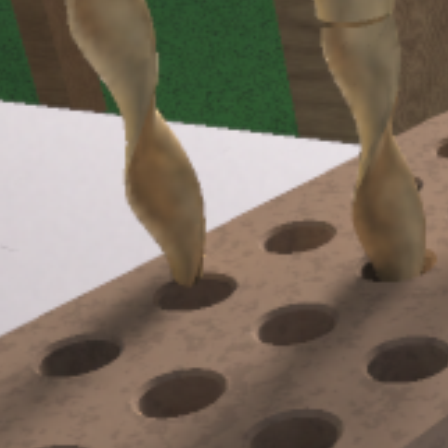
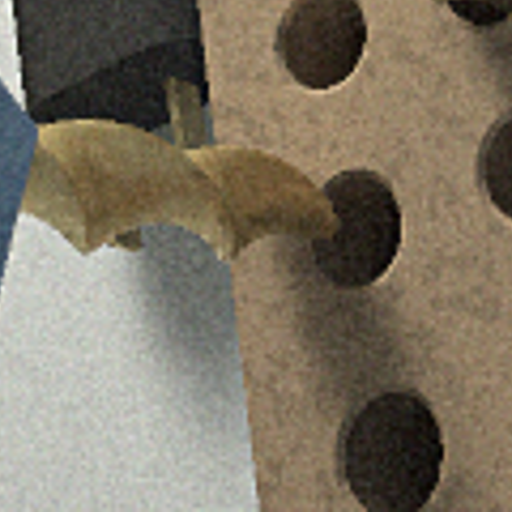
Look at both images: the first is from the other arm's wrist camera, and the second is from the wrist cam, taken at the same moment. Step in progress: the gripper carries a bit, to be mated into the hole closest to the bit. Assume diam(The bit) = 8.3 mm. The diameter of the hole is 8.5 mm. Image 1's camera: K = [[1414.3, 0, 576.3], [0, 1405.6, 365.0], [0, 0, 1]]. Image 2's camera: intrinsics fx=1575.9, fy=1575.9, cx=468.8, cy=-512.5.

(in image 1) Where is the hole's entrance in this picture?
(195, 291)
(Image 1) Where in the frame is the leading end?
(187, 268)
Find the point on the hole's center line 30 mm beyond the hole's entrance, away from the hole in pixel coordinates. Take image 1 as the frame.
(133, 38)
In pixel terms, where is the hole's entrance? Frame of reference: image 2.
(353, 230)
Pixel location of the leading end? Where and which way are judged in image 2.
(296, 210)
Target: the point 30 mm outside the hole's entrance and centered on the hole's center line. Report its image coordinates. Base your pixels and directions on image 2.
(151, 171)
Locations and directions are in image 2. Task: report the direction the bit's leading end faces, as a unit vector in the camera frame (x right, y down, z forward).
[0.32, 0.43, 0.84]
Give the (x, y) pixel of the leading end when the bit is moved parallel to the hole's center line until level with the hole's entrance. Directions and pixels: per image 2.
(300, 211)
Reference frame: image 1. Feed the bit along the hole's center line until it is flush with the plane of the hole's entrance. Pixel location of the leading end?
(188, 273)
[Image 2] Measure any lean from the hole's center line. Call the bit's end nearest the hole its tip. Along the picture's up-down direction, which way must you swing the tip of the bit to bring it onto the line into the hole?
Downward
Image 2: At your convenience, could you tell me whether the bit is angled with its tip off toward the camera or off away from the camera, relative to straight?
Away
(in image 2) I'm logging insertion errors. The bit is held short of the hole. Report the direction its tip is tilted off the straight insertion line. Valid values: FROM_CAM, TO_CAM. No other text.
FROM_CAM
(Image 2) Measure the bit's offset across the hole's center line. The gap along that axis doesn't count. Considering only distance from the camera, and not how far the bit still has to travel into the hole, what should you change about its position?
Move it closer to the camera
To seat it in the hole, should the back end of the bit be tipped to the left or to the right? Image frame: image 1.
right
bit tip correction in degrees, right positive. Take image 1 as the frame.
-3
